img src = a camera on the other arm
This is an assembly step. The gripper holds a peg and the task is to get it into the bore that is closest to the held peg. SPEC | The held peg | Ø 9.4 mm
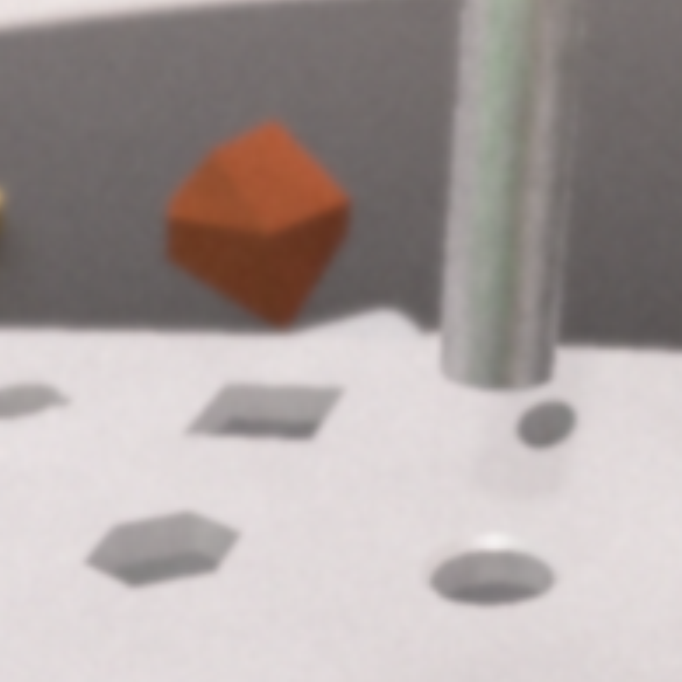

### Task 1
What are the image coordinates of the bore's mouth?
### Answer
(492, 569)
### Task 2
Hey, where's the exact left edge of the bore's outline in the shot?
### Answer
(429, 571)
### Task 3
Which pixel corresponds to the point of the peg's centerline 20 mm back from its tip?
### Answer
(514, 134)
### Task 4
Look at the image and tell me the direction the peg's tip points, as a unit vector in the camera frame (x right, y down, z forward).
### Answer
[-0.08, 0.92, 0.38]
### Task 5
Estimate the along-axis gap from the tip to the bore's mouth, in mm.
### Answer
19
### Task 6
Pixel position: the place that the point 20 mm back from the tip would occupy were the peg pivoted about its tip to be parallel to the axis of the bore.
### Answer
(490, 139)
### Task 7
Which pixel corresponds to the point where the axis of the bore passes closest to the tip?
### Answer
(485, 366)
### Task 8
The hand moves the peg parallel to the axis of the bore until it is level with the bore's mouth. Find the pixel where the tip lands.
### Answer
(501, 583)
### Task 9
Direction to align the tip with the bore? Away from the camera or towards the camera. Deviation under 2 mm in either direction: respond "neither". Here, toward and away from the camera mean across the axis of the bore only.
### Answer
away
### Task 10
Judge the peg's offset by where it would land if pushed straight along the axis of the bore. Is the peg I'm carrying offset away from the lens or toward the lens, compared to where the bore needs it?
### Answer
It's offset toward the lens.
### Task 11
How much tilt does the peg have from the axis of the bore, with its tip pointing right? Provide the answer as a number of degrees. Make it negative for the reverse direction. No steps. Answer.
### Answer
-5.3
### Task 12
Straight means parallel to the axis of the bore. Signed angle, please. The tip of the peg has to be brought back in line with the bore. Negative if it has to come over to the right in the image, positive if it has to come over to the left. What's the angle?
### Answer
-5.3°
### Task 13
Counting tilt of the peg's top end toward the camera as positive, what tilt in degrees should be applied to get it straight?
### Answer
6.3°
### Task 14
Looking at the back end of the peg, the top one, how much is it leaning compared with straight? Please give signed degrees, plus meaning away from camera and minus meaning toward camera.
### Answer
+6.3°
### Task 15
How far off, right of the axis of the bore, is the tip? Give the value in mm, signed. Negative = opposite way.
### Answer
1
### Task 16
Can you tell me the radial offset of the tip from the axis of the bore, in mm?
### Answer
3
